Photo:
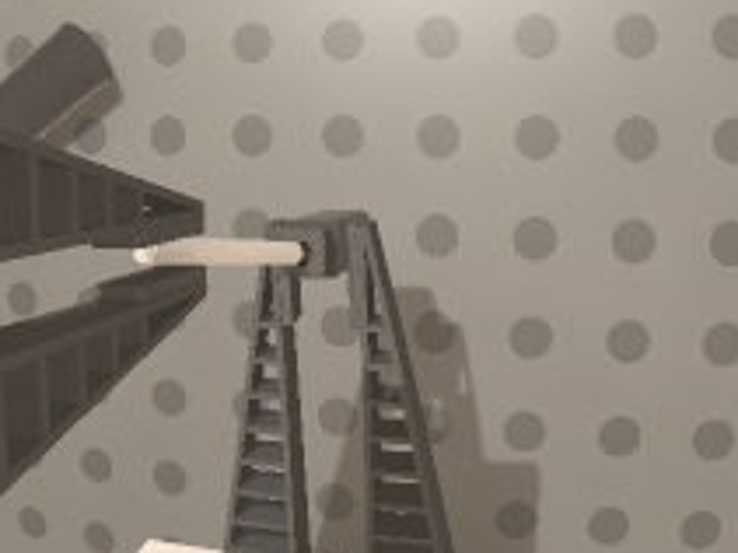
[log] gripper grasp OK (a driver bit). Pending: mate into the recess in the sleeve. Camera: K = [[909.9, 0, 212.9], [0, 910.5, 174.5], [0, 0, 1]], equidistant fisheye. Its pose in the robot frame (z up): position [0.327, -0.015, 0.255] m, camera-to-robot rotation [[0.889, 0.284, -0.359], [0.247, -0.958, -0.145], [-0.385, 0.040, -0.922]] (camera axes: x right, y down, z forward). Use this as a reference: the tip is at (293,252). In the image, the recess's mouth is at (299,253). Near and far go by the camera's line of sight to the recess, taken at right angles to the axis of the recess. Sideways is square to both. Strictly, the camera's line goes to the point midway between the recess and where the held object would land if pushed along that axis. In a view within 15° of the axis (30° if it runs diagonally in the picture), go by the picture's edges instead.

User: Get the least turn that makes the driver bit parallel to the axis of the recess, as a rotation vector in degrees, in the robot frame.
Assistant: [4, 10, 0]
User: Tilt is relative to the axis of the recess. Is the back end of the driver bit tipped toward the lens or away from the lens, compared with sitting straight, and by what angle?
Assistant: Away from the lens, 5.9°
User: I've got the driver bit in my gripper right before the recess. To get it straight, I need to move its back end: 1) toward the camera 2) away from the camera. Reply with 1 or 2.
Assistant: 1
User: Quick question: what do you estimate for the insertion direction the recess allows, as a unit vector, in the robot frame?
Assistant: [0.00, 0.00, -1.00]
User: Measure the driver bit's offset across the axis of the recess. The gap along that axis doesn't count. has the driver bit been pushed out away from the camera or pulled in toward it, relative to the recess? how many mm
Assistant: pushed out away from the camera, 1.2 mm
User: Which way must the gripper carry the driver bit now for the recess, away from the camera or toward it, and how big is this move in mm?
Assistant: Toward the camera, 1.2 mm.
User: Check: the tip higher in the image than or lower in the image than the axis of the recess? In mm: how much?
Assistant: 0.6 mm higher
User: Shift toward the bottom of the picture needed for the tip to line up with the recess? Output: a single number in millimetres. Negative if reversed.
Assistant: 0.6
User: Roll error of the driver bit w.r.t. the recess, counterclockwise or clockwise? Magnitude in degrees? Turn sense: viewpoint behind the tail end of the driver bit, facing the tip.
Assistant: Hard to tell from this view: somewhere between 26.0° clockwise and 9.0° counterclockwise. I'd look again from closer, or from another side.
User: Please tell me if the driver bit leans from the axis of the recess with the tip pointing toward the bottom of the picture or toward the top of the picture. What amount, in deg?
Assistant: 9.4° down
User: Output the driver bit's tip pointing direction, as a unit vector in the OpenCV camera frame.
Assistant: [0.52, 0.08, 0.85]
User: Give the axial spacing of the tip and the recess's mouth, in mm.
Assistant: 0.5
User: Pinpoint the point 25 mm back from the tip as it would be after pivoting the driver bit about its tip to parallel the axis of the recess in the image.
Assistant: (250,268)
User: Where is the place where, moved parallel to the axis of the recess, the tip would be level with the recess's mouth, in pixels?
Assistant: (293,252)
